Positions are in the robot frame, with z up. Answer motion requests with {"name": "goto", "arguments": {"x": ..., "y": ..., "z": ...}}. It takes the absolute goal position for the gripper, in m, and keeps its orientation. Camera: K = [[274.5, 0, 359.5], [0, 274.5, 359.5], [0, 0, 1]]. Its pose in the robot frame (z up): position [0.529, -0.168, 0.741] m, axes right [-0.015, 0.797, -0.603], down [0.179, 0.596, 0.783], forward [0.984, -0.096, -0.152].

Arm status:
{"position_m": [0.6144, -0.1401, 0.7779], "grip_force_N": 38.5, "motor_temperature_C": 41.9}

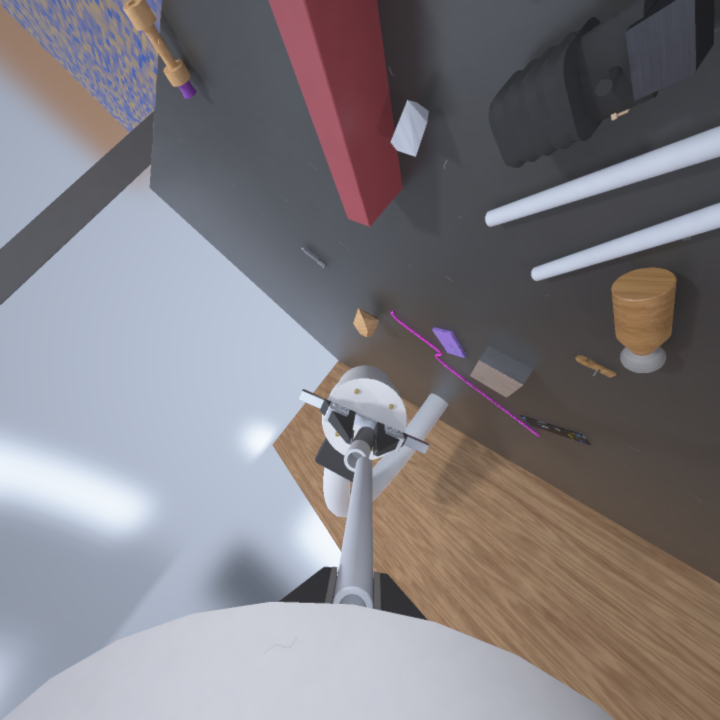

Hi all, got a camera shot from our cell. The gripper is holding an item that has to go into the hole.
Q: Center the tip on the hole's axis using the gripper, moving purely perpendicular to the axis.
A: {"name": "goto", "arguments": {"x": 0.6154, "y": -0.1454, "z": 0.7809}}
